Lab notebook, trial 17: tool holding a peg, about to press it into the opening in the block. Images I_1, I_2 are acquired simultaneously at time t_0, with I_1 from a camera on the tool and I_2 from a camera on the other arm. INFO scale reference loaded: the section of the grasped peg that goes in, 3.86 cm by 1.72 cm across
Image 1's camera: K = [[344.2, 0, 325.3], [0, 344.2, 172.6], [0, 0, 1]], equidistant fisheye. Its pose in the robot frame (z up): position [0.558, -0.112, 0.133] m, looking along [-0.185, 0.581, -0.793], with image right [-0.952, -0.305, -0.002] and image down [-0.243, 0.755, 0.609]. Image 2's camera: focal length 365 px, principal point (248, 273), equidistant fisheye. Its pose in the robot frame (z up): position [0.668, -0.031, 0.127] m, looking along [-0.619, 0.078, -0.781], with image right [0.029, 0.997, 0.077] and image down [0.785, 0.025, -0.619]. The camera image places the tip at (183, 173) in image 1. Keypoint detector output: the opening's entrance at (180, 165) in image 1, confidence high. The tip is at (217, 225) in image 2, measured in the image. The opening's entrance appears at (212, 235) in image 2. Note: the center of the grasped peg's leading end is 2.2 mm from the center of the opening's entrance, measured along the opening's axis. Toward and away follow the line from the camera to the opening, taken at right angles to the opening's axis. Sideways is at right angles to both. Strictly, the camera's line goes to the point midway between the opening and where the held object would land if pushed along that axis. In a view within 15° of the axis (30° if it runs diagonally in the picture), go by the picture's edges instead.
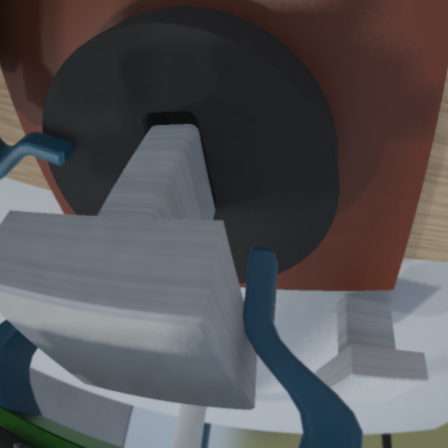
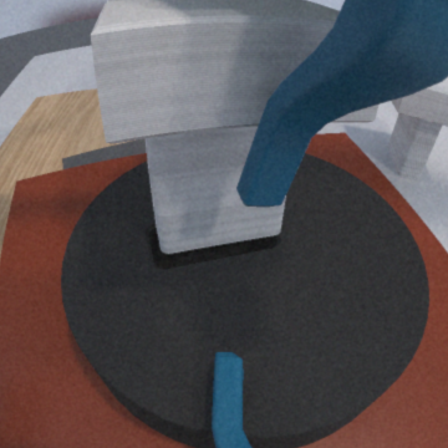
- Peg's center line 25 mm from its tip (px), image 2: (218, 158)
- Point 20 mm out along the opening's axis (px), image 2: (212, 186)
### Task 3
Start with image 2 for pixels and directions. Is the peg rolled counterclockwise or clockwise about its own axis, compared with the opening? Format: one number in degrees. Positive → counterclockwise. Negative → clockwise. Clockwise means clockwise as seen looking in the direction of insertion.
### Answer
-1.1
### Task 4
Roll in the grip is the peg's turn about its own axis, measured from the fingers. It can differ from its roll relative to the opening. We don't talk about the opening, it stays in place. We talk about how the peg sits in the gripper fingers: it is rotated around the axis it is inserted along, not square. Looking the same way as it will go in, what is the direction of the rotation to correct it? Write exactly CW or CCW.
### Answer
CCW
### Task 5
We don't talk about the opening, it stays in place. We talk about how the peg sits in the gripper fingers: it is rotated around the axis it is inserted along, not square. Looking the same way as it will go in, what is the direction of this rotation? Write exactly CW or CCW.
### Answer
CW
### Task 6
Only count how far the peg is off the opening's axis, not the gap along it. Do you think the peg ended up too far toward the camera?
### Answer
No
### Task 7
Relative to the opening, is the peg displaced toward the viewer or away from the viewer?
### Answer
Away from the viewer
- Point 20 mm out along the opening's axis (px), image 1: (160, 204)
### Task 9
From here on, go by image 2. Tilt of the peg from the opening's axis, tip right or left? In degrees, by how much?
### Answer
0.6° right
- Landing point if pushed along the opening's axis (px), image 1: (185, 169)
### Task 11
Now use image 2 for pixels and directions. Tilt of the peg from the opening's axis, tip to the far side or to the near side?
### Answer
Near side
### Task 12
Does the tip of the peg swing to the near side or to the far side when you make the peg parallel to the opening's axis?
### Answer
Far side
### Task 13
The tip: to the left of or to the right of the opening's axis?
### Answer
Right
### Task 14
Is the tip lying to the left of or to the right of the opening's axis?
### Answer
Right
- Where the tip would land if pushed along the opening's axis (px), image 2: (217, 230)
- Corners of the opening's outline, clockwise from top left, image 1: (142, 114), (194, 112), (216, 208), (171, 206)
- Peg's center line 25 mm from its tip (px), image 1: (162, 226)
